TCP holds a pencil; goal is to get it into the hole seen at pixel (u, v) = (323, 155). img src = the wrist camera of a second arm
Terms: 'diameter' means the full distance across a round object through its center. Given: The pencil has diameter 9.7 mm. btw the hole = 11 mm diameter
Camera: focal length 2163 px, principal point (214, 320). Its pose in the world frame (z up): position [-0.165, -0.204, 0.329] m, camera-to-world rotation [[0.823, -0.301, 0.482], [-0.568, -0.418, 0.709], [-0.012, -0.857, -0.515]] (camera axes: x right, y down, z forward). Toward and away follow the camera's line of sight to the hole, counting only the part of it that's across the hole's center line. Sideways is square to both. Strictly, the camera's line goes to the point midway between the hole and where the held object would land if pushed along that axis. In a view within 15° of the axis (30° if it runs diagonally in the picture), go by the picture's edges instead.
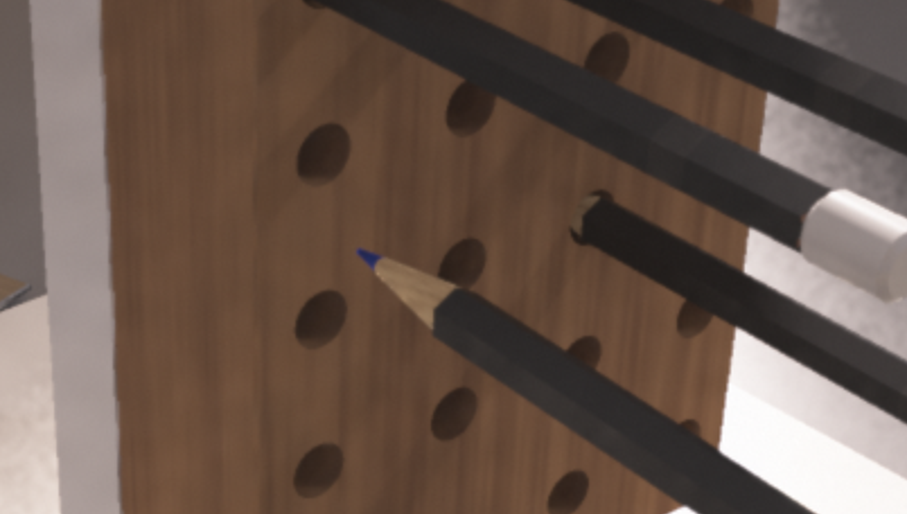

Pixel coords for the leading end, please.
(358, 250)

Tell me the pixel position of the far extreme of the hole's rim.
(343, 168)

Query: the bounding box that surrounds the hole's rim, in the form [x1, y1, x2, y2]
[296, 123, 350, 186]

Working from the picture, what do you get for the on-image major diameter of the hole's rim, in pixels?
69

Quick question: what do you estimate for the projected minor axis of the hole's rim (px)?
48

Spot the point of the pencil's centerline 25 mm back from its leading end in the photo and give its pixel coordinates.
(462, 319)

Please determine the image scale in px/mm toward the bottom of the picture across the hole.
6.3

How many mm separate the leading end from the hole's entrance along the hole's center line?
9.1 mm

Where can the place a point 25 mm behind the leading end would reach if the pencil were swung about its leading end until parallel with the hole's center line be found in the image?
(459, 315)

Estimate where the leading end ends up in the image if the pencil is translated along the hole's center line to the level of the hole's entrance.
(324, 228)

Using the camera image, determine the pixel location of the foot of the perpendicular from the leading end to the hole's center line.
(358, 176)

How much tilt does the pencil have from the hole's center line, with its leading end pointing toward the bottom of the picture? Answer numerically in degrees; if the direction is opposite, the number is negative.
-1

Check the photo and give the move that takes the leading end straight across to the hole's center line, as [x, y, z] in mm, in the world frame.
[-0.4, 0.0, 13.5]

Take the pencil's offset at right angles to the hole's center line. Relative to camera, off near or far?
Far

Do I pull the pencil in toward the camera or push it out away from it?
Pull it in toward the camera, 9.1 mm.

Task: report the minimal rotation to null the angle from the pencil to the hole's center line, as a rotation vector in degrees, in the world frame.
[-2, 0, -1]

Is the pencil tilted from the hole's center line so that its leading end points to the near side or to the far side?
Near side

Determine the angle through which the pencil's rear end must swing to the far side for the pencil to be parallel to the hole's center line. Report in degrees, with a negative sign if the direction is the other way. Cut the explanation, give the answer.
-2

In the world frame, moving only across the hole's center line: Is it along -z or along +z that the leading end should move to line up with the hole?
+z
